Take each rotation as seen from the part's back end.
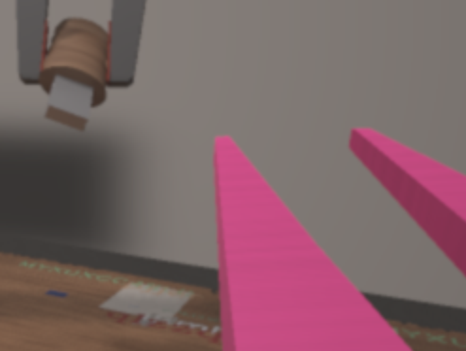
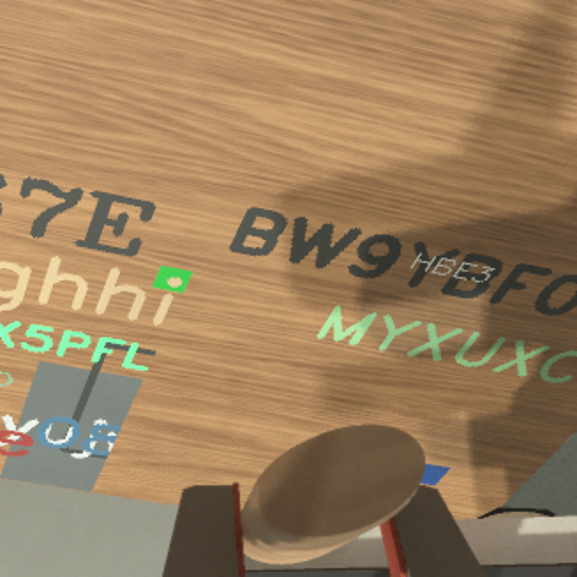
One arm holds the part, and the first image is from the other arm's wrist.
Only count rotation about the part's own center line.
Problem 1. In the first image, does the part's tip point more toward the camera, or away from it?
toward

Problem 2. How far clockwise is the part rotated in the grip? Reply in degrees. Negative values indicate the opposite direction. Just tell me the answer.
-20

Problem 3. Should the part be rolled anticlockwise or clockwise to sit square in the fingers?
clockwise
